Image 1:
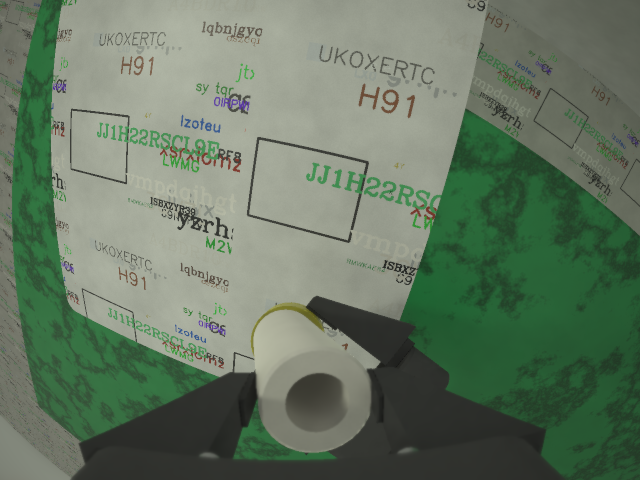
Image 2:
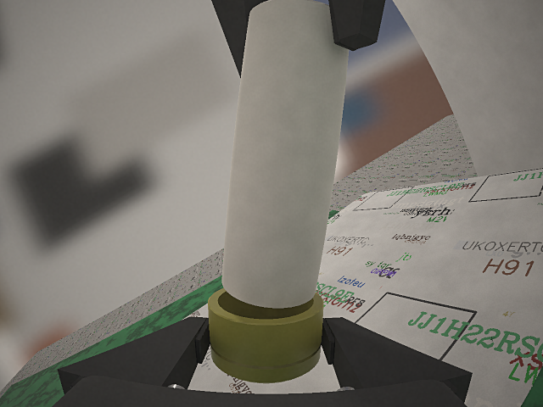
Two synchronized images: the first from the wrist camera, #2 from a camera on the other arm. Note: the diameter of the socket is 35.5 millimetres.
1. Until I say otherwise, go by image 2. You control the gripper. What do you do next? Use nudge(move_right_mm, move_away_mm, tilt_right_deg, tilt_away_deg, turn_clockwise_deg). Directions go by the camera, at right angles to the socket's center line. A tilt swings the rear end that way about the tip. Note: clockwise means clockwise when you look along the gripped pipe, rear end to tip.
nudge(-1.2, -2.3, -6, 8, 0)

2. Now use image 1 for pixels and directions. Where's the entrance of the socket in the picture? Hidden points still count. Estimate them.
(288, 343)

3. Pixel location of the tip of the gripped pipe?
(285, 341)

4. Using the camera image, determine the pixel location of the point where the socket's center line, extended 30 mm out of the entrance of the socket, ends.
(283, 355)

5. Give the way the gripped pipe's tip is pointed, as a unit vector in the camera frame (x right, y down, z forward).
[-0.19, 0.08, 0.98]

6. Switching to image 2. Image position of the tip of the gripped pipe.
(268, 283)

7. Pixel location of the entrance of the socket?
(265, 299)

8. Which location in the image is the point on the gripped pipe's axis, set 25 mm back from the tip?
(276, 219)

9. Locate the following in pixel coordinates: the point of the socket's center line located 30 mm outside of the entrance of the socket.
(266, 219)

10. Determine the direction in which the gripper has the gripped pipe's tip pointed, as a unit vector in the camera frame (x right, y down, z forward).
[-0.11, 0.97, 0.20]

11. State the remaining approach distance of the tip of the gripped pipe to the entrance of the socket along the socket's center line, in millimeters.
5 mm

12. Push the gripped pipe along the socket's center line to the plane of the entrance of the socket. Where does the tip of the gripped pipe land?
(268, 297)

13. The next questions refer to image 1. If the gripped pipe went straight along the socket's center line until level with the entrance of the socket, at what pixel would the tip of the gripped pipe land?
(286, 339)
